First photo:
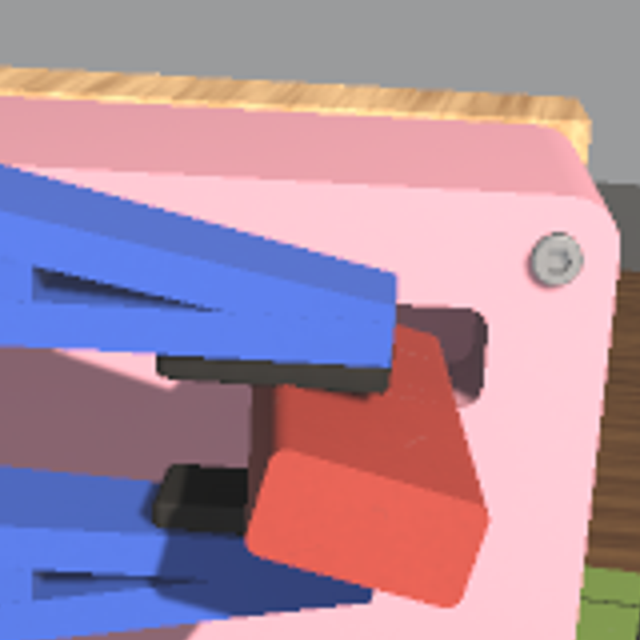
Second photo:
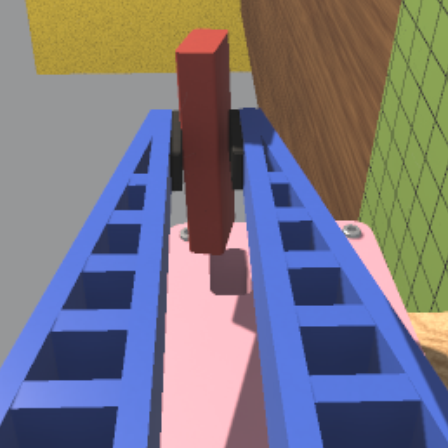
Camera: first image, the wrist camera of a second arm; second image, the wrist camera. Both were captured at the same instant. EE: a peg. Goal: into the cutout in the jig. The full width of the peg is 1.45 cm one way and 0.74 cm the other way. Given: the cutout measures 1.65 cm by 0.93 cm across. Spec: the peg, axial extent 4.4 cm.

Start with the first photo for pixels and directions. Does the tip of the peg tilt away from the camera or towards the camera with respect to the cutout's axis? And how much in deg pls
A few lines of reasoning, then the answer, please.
Tip at [346, 355]
30 mm back along its center line: [359, 465]
If it were straight, that would be at [349, 480]
The difference has a component of 14.9 px towards the camera
At about 13.51 px/mm, that's 14.9 / 13.51 = 1.1 mm
Its back end leans asin(1.1 / 30) = 2° that way, so its tip points away from the camera
So: 2 degrees away
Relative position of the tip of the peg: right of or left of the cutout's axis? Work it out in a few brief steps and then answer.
Tip at [346, 355], cutout at [393, 354]
Gap along the axis ≈ 13.9 mm
Pushed straight in, it lands at [344, 309]
Its miss has a component of 45.9 px left
Scale that way ≈ 11.23 px/mm
Offset = 45.9 / 11.23 = 4.1 mm
So: Left
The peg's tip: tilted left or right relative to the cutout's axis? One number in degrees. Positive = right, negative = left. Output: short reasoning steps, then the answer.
Tip at [346, 355]
30 mm back along its center line: [359, 465]
If it were straight, that would be at [349, 480]
The difference has a component of 10.7 px right
At about 14.37 px/mm, that's 10.7 / 14.37 = 0.7 mm
Its back end leans asin(0.7 / 30) = 1° that way, so its tip points left
So: -1
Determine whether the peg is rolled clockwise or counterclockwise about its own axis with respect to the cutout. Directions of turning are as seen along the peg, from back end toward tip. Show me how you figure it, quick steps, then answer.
Across its tip, its midline runs from [262, 330] to [429, 379]
Matched to the cutout, that would run from [258, 350] to [433, 359]
So it's rolled about 14° clockwise
So: Clockwise
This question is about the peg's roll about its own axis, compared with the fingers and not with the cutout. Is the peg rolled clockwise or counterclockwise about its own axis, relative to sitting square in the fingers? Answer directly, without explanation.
Clockwise
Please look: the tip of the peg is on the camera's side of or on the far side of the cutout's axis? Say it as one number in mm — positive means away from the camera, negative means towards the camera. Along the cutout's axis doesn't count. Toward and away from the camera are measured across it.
-4.5
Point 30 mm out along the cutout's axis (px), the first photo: [405, 469]
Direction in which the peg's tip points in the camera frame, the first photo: [0.00, -0.36, 0.93]
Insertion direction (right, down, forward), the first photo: [0.02, -0.40, 0.92]
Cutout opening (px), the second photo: [229, 270]
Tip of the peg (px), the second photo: [213, 233]
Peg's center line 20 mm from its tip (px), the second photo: [208, 151]
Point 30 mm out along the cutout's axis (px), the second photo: [230, 157]
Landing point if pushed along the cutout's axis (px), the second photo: [213, 284]
